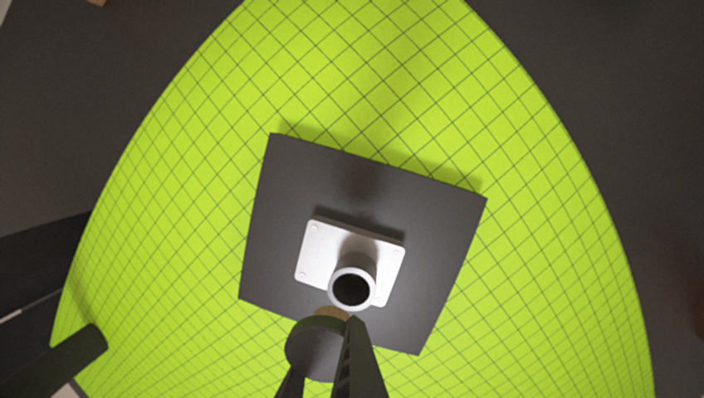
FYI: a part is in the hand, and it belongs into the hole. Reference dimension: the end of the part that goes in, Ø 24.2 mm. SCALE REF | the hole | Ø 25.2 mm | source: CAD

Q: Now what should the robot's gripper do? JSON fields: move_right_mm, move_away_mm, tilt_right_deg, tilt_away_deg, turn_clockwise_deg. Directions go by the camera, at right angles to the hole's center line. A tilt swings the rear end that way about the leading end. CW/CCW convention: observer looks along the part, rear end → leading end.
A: {"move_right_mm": 5.5, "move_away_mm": 3.0, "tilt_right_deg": -2, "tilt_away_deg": -1, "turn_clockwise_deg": 0}
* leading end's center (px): [331, 322]
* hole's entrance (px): [351, 290]
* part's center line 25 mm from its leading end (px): [322, 354]
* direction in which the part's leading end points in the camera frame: [0.09, -0.19, 0.98]
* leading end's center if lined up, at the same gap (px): [340, 329]
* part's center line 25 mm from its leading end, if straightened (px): [321, 352]
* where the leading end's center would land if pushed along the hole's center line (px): [344, 284]
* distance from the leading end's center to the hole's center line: 6 mm
